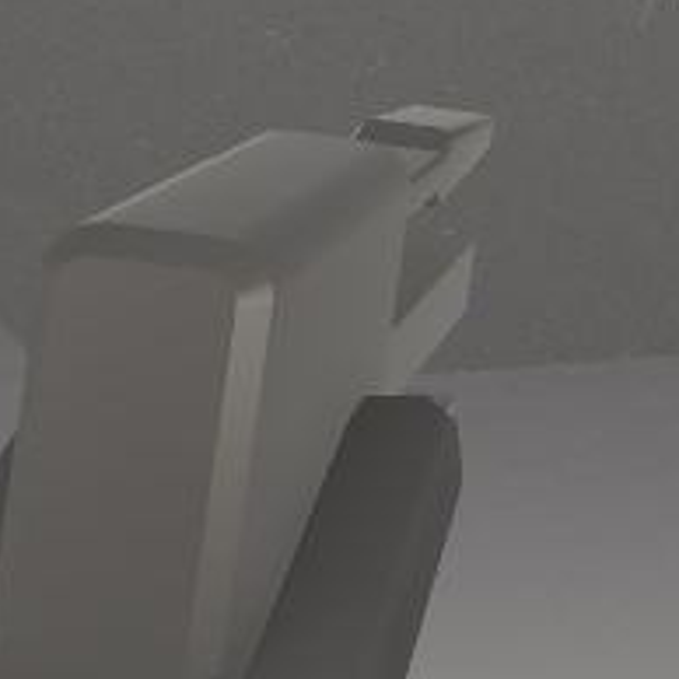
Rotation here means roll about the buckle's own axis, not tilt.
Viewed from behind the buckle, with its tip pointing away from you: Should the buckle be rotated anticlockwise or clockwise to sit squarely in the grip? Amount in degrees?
anticlockwise, 7.5°
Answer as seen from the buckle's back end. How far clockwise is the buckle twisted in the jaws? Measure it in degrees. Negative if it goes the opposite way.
7.5
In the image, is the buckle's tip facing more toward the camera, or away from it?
away
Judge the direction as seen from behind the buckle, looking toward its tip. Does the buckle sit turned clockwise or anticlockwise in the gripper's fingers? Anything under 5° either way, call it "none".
clockwise
